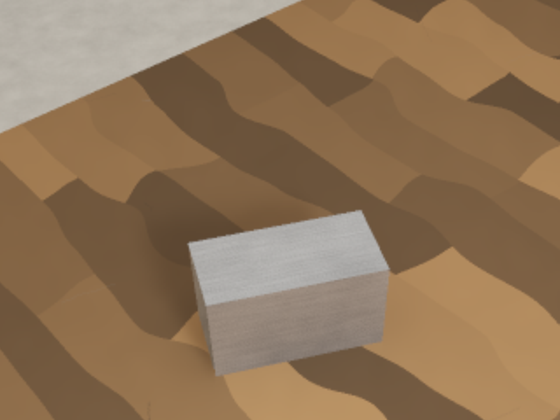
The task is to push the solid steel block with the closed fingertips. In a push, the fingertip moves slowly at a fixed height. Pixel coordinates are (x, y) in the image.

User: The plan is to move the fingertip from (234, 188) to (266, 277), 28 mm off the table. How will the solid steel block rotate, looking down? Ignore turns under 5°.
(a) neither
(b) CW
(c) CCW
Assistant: c
